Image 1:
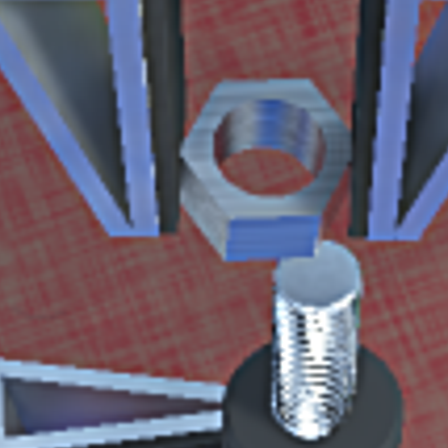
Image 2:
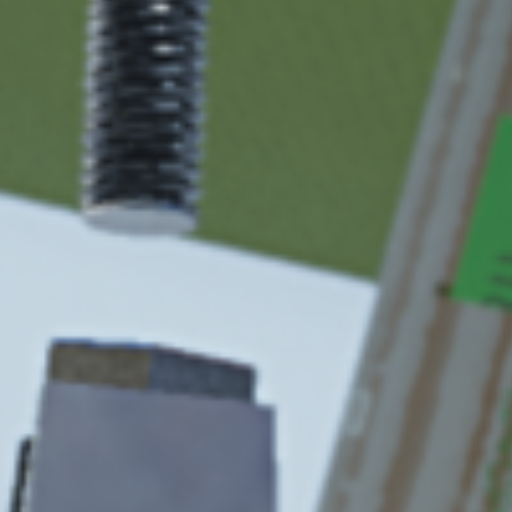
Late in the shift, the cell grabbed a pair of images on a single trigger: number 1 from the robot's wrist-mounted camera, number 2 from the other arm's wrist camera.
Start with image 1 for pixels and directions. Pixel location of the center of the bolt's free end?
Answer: (318, 273)

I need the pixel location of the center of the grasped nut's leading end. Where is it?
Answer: (262, 194)

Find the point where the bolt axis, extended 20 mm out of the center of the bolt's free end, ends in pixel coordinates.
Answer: (327, 63)

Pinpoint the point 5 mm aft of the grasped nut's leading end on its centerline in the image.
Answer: (269, 148)

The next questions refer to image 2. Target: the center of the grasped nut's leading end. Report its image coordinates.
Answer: (155, 357)

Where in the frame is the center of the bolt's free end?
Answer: (138, 223)

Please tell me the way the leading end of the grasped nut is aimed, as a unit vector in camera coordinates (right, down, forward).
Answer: [0.15, -0.98, 0.15]

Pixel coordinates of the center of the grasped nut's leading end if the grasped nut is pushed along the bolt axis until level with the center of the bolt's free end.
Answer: (162, 206)

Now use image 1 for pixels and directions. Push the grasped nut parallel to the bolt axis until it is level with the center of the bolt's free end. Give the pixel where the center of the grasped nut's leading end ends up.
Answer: (262, 264)

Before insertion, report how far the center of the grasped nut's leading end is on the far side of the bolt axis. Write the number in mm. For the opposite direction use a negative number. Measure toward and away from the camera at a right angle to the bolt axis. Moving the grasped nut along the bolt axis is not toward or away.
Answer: 0.8

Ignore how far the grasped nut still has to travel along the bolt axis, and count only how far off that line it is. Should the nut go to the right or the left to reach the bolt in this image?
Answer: The right

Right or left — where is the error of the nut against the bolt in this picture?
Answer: Left

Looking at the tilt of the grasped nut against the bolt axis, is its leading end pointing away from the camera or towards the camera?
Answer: away

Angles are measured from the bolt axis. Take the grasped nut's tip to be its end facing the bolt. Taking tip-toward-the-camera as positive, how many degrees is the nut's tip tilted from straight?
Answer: -5 degrees

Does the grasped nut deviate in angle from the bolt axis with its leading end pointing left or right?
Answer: left

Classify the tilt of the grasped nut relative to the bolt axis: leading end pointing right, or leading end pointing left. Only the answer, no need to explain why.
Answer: left

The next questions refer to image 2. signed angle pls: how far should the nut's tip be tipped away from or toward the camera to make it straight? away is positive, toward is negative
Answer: +4°

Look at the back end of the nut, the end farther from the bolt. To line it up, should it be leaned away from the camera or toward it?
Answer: Toward it
